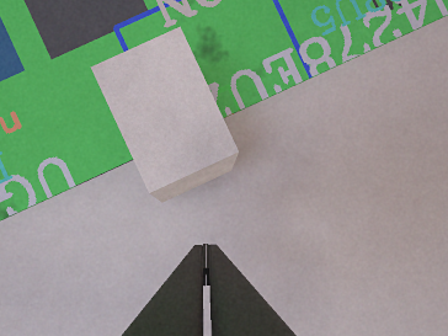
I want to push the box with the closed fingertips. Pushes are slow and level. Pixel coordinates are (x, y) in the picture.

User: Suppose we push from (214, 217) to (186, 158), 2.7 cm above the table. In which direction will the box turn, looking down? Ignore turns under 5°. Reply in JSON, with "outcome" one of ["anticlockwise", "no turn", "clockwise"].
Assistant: {"outcome": "no turn"}
